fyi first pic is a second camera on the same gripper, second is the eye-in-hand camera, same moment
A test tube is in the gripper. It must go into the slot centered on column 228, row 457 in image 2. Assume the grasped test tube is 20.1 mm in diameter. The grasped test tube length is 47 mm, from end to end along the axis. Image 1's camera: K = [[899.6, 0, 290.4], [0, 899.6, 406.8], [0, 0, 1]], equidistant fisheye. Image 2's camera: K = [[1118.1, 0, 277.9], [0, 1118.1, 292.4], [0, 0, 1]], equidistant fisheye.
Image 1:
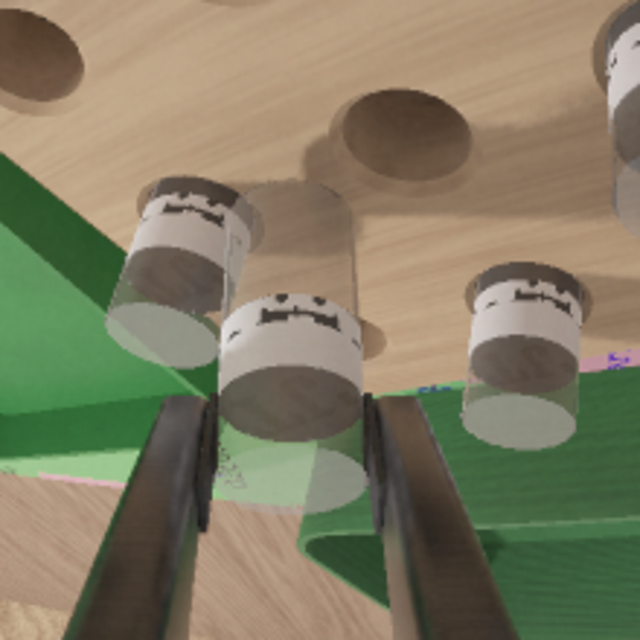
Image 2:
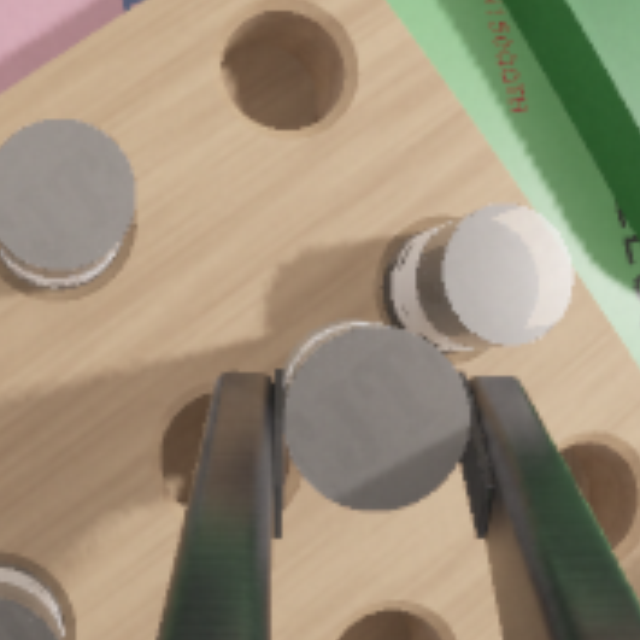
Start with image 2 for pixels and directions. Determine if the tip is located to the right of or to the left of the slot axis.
Right
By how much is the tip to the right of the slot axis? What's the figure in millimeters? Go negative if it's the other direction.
16.4
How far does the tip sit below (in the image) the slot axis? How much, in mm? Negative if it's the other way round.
-10.8
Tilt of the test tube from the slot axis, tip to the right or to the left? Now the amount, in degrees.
11 deg right
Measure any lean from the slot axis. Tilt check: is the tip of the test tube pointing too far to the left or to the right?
right
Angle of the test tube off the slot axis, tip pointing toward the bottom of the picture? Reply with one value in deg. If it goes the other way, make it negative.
-5
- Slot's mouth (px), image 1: (405, 145)
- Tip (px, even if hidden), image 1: (290, 220)
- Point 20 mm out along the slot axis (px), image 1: (388, 244)
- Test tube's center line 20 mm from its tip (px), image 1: (290, 319)
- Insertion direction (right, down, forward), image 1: [0.20, -0.87, 0.45]
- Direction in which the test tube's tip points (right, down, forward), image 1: [0.00, -0.85, 0.53]
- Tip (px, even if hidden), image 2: (347, 387)
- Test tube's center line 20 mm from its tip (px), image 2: (358, 398)
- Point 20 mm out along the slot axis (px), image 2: (251, 466)
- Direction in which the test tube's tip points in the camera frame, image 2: [-0.01, 0.01, 1.00]
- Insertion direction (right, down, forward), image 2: [-0.21, 0.09, 0.97]
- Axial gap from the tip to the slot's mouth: 9.6 mm
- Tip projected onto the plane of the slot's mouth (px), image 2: (331, 387)
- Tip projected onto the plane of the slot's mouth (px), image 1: (302, 176)
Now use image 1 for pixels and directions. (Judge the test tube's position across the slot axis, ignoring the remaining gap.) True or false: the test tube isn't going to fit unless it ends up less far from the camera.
True
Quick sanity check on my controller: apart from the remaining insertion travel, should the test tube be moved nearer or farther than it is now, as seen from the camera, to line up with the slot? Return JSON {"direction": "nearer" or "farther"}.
{"direction": "nearer"}
